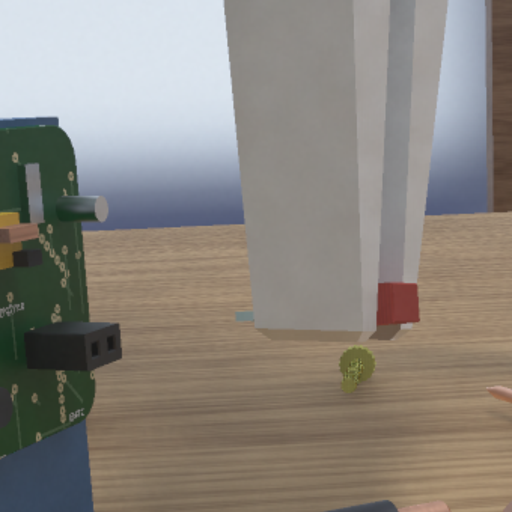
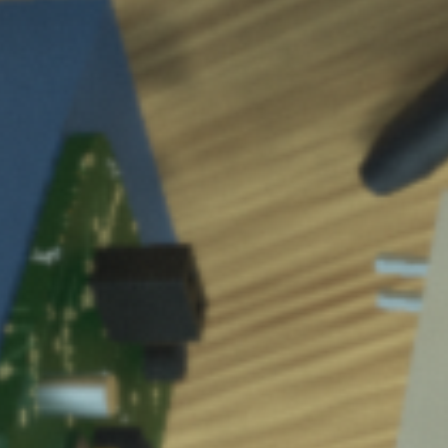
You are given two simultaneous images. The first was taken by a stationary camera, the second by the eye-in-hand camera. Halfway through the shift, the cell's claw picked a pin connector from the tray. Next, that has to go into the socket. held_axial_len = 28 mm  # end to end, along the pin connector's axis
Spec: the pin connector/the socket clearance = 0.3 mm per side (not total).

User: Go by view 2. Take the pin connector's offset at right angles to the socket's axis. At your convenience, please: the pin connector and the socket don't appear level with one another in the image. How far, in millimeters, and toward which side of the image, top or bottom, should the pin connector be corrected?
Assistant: Toward the bottom, 1.5 mm

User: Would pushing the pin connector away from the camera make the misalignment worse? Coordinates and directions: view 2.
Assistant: No

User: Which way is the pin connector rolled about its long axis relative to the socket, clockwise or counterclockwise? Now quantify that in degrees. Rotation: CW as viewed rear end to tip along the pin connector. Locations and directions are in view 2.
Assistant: 9° clockwise

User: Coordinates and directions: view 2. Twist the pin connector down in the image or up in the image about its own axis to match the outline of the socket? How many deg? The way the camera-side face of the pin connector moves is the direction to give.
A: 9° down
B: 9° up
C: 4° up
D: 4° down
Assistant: A
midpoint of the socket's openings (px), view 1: (103, 346)
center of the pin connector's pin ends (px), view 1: (245, 316)
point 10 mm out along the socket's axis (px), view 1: (158, 348)
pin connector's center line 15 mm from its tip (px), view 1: (330, 309)
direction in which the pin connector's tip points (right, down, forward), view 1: [-0.92, 0.03, 0.40]
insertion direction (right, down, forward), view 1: [-0.93, -0.06, 0.35]
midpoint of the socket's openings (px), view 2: (196, 293)
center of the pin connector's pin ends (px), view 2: (377, 279)
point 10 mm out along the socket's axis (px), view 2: (280, 293)
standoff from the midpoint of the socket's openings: 22.1 mm
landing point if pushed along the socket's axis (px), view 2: (178, 280)
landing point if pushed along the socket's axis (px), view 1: (123, 313)
